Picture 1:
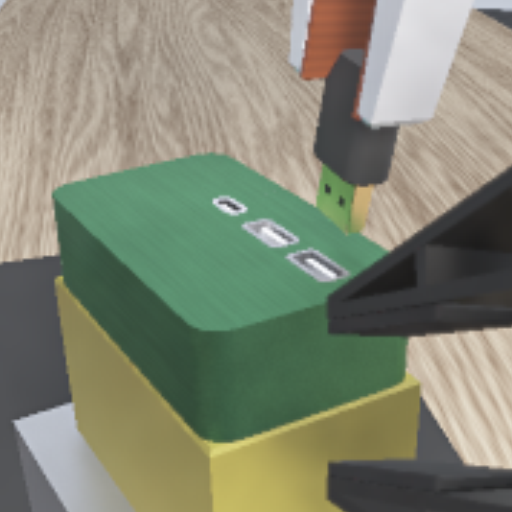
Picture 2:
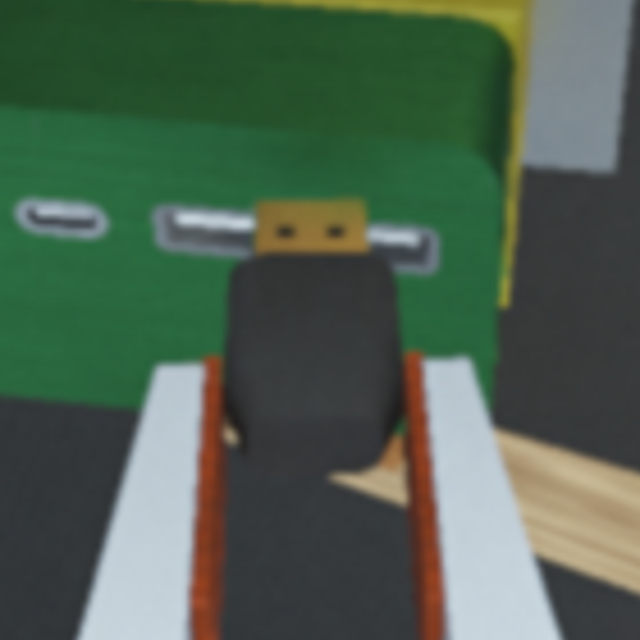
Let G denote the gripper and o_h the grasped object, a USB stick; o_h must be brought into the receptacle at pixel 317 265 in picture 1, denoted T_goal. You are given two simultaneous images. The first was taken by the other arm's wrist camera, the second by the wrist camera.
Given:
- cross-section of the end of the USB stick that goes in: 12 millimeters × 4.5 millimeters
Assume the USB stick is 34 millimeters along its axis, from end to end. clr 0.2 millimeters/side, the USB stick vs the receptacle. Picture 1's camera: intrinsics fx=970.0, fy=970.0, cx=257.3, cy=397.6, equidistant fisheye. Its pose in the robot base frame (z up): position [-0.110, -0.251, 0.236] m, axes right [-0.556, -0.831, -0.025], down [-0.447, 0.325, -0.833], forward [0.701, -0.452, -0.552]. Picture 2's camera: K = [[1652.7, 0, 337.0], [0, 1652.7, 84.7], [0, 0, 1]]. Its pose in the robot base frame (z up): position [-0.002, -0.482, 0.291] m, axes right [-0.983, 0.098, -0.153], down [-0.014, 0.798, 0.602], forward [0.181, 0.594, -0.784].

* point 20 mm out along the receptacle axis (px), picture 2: (348, 376)
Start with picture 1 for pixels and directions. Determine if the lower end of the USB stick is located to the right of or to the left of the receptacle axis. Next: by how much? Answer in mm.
4 mm right
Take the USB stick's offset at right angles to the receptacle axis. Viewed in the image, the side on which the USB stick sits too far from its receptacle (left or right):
Right
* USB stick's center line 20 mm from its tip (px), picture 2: (313, 340)
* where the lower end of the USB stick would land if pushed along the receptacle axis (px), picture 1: (338, 244)
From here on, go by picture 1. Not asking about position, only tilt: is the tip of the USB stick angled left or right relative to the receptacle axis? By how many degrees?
9° left
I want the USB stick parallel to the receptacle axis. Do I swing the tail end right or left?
left
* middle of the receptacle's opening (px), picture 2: (374, 246)
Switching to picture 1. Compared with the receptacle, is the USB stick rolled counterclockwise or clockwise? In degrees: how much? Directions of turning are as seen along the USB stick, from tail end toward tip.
1° clockwise
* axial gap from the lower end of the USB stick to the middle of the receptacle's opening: 6 mm
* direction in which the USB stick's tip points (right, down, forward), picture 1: [-0.13, 0.76, 0.64]
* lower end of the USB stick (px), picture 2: (310, 215)
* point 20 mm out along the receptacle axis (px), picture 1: (317, 169)
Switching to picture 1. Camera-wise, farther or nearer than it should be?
Farther
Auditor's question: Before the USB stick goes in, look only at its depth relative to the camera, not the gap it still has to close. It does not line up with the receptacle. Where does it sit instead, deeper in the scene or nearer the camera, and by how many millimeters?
Deeper in the scene, 10 mm
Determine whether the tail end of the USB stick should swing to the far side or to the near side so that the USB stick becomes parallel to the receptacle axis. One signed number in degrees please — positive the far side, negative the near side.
6
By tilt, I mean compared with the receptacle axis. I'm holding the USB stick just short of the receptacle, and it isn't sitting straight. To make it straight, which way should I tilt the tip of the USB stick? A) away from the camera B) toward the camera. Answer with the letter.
B
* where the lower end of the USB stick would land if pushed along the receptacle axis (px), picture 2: (319, 181)
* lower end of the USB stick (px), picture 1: (339, 218)
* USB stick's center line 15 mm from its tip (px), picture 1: (352, 153)
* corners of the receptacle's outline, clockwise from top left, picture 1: (290, 256), (311, 251), (345, 274), (324, 280)
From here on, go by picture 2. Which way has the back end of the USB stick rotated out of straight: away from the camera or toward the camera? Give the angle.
Toward the camera, 6°
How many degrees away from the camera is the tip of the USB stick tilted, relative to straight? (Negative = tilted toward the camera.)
6°
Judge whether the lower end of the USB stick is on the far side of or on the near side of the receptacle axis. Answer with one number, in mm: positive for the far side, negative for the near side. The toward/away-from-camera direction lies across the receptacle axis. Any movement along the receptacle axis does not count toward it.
-8
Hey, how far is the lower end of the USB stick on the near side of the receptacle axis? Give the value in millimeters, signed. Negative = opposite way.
8
